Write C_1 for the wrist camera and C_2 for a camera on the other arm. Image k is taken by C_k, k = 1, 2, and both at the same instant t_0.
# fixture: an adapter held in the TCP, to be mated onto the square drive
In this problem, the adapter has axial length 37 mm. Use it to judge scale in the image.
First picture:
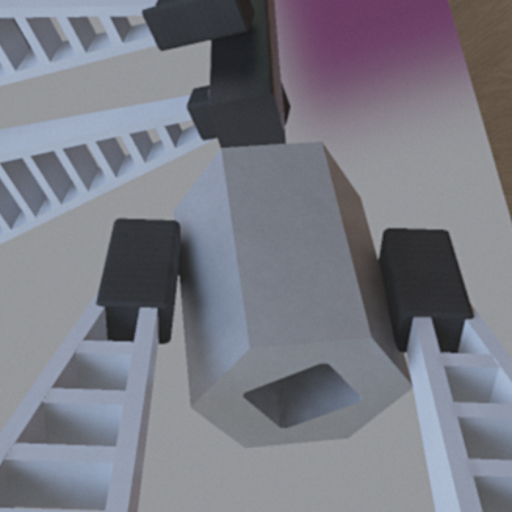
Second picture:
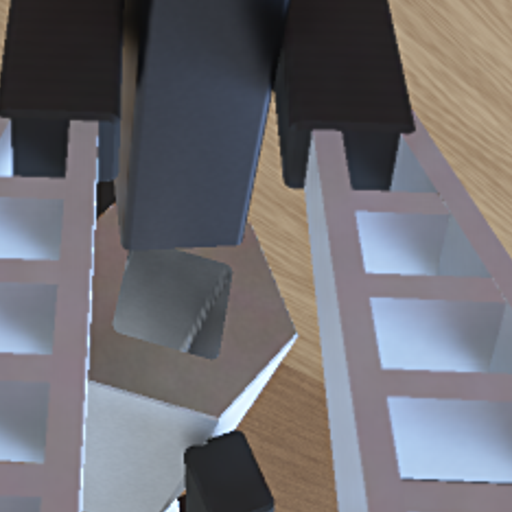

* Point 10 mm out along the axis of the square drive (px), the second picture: (168, 248)
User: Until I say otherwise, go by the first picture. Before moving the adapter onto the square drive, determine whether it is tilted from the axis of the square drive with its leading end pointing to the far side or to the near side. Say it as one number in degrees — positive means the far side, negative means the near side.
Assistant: -8
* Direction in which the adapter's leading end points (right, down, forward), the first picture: [-0.11, -0.76, 0.64]
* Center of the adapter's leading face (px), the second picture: (174, 297)
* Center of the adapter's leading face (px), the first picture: (267, 203)
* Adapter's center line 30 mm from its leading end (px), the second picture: (121, 399)
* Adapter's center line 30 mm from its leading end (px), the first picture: (295, 355)
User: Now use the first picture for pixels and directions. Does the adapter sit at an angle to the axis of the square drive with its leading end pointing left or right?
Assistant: Left
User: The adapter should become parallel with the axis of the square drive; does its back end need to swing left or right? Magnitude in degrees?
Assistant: Left, 6°
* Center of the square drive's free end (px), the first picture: (248, 126)
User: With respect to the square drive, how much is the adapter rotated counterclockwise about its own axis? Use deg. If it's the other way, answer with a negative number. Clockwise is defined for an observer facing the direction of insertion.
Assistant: 16
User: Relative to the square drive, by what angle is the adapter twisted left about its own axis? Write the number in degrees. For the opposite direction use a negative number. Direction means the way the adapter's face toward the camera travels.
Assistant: 16
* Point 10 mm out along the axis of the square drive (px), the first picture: (249, 158)
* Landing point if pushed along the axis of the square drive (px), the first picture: (263, 113)
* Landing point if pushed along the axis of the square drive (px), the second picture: (192, 169)
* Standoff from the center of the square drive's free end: 26.3 mm
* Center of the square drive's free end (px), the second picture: (175, 196)
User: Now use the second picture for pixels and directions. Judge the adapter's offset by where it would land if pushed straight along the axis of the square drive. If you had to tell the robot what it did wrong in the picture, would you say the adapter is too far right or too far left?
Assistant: I'd say it's too far right.
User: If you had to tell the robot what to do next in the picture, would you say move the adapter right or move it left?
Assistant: I'd say move it left.
